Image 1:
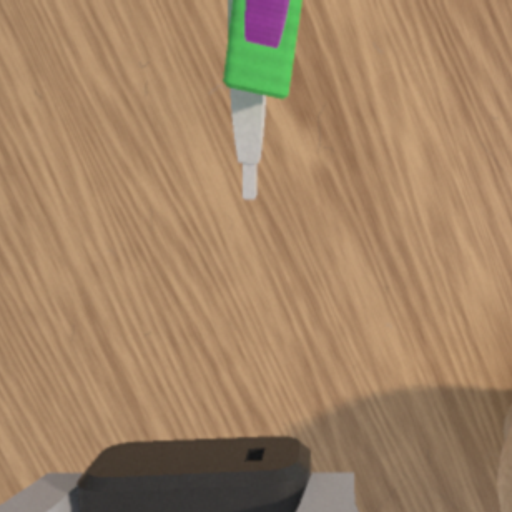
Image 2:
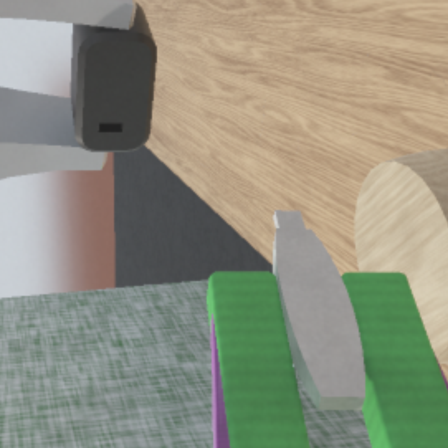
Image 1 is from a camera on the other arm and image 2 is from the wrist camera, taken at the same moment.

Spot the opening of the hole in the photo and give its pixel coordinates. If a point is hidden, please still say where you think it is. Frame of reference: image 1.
(255, 454)

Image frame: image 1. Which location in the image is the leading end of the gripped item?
(250, 196)

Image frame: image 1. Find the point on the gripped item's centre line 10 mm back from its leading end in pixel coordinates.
(249, 115)

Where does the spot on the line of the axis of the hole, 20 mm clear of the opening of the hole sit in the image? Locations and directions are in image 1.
(242, 273)

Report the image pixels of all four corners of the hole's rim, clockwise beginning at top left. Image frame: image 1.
(248, 448), (265, 447), (262, 460), (244, 461)

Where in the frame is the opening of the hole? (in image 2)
(110, 127)

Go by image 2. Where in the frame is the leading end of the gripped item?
(286, 214)

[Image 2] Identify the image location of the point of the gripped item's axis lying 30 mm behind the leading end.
(337, 388)

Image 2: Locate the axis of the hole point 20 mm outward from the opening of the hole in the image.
(124, 196)

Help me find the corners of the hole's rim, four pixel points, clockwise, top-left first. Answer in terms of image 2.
(99, 123), (123, 123), (122, 132), (98, 132)

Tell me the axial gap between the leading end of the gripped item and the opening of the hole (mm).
26.8 mm

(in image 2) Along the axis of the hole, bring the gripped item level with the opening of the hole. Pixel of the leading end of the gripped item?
(241, 121)

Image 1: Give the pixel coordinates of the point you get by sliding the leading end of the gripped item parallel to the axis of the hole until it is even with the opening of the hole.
(262, 396)

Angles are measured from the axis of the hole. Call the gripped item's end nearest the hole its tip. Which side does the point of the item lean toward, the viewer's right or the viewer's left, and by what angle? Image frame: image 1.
The viewer's left, 3°

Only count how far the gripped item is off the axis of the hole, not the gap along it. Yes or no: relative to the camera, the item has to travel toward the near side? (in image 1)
Yes

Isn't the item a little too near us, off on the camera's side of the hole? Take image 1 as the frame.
No

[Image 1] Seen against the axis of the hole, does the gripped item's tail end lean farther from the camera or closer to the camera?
closer

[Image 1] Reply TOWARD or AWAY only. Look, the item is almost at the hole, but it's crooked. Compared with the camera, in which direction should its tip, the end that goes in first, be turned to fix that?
TOWARD

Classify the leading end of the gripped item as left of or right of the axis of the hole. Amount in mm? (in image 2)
right, 22.8 mm

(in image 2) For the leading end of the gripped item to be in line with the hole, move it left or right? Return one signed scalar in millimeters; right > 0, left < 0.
-22.8

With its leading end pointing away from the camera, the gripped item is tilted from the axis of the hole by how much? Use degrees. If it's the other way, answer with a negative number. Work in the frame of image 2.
-1

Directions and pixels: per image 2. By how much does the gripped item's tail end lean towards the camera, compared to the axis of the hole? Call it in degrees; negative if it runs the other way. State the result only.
-1
